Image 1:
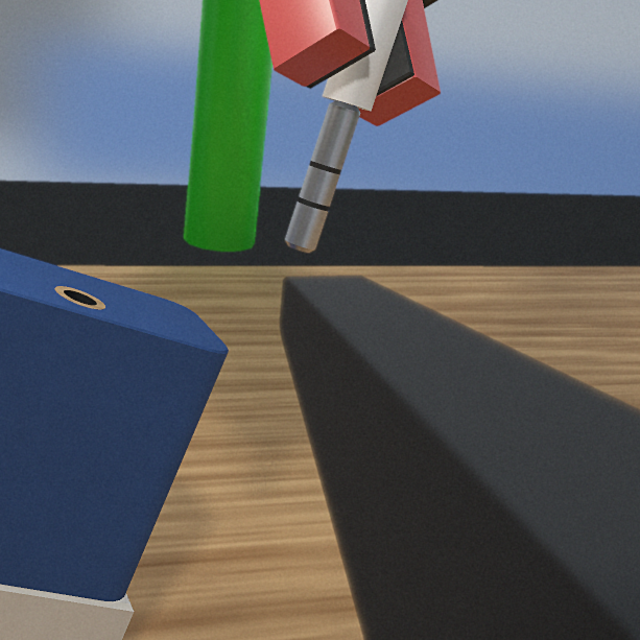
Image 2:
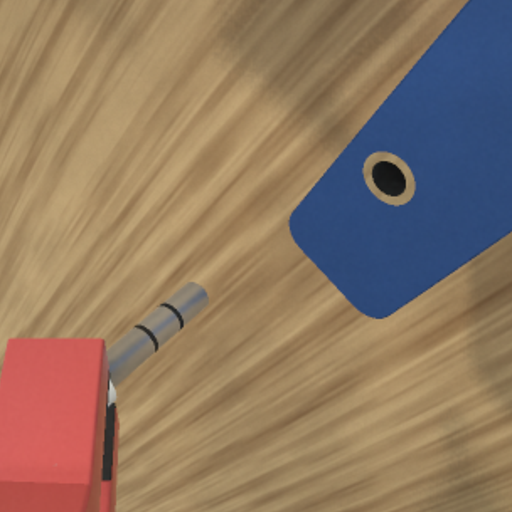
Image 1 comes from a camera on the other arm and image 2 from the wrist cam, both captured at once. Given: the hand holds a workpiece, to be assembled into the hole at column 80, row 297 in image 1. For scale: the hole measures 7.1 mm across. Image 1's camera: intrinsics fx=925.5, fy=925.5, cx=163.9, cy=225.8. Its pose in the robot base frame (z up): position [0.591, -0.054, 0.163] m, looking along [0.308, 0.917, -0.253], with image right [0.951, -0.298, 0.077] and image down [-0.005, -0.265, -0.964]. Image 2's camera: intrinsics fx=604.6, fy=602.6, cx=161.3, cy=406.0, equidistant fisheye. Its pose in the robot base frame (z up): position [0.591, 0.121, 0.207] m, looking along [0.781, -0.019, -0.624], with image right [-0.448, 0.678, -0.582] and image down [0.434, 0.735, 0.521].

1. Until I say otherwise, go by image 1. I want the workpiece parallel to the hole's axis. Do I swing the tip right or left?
Left

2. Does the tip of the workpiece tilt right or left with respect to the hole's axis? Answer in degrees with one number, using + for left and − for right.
-5

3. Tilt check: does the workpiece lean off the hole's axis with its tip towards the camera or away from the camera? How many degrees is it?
Away, 1°

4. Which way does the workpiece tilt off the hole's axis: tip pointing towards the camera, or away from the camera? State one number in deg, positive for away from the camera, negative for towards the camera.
1

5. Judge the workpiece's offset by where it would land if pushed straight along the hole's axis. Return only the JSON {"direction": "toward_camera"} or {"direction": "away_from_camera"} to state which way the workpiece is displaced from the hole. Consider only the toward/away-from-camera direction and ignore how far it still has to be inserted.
{"direction": "away_from_camera"}
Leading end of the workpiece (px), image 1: (298, 248)
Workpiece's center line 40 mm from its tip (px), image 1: (362, 53)
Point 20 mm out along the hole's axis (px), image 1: (116, 205)
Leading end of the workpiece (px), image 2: (199, 292)
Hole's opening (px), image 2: (388, 178)
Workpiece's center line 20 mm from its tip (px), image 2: (133, 348)
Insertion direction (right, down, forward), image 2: [0.69, -0.63, 0.35]
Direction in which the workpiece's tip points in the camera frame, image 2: [0.65, -0.63, 0.42]
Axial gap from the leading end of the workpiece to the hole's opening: 25.0 mm
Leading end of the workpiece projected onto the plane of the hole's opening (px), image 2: (273, 232)
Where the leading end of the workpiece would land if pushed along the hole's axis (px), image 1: (250, 361)

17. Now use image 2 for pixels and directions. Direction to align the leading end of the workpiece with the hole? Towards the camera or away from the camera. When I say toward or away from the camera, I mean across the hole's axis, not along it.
Towards

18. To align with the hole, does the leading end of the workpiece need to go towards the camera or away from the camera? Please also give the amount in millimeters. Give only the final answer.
Towards, 36.4 mm
